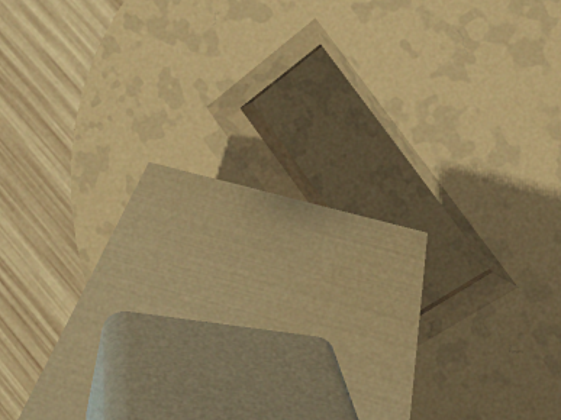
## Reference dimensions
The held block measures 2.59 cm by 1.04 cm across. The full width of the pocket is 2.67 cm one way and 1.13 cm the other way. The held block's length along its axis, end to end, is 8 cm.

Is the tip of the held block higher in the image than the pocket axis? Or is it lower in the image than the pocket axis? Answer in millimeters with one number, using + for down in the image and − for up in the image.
3
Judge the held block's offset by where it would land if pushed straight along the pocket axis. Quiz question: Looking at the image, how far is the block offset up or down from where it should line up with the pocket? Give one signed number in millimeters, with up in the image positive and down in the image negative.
-3 mm
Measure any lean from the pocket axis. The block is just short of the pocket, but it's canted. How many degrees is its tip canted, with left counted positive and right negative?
+14°
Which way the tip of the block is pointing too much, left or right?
It points too much to the left.
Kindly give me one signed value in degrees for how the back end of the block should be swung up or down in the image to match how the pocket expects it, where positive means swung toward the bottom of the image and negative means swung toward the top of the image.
-15°
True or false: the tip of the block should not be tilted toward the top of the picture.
True
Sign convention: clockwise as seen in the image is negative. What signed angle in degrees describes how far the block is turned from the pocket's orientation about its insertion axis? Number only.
35
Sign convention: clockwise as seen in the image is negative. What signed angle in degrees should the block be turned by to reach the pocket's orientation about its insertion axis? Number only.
-35
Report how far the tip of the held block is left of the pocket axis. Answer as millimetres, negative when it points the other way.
5
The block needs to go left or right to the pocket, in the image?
Right
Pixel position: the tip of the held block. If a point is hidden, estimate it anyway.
(276, 238)
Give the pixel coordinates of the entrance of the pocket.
(353, 192)
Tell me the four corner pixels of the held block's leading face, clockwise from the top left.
(155, 165), (420, 232), (396, 312), (142, 244)
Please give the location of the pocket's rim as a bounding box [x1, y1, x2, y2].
[231, 47, 486, 335]
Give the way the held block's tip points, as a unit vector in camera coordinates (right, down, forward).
[0.26, -0.45, 0.86]
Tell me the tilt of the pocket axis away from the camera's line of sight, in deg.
26°
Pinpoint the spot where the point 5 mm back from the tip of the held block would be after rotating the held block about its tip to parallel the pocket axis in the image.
(253, 255)
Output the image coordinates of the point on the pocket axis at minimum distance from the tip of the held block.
(326, 213)
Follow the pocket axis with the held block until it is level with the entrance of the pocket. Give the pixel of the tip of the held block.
(305, 217)
